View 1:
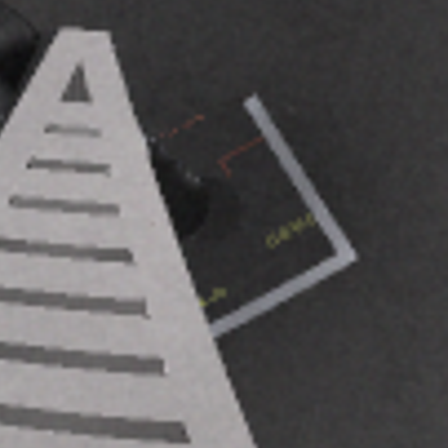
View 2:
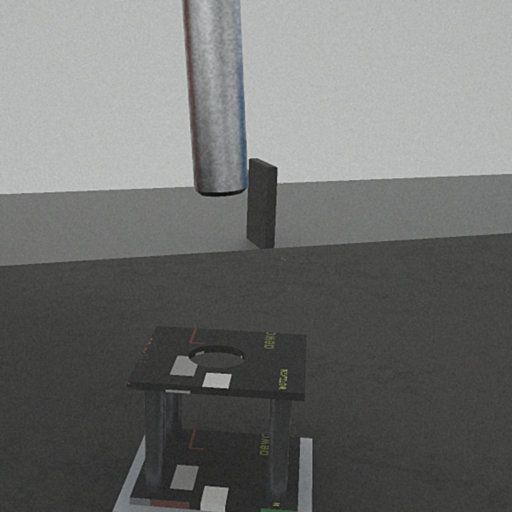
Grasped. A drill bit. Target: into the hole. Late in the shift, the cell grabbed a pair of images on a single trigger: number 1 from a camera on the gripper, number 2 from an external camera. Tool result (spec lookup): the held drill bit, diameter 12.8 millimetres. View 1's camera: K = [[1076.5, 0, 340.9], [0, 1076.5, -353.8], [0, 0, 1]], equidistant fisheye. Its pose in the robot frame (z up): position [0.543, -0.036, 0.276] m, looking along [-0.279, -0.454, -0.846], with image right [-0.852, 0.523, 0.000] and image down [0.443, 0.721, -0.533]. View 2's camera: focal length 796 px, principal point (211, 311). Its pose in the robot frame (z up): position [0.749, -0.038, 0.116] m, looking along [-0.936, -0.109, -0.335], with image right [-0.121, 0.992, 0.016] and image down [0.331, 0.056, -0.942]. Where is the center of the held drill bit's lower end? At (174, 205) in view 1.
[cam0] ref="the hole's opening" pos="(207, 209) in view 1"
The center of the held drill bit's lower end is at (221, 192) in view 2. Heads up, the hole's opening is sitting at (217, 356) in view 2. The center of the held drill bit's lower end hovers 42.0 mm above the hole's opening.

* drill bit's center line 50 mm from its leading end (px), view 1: (109, 161)
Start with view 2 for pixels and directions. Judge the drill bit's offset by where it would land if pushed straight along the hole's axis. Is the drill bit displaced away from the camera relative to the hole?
No
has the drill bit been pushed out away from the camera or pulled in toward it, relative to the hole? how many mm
pulled in toward the camera, 1.4 mm
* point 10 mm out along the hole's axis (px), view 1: (201, 207)
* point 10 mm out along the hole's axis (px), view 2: (218, 319)
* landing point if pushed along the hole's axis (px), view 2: (218, 358)
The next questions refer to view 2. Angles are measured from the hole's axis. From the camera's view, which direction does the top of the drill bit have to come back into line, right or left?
Right
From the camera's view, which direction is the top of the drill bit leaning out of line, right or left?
Left
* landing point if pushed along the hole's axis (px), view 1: (203, 214)
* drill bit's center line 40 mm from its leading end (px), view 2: (211, 10)
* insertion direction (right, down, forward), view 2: [-0.02, 0.94, 0.33]
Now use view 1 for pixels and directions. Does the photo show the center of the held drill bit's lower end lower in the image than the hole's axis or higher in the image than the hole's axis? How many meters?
lower, 0.0010 m
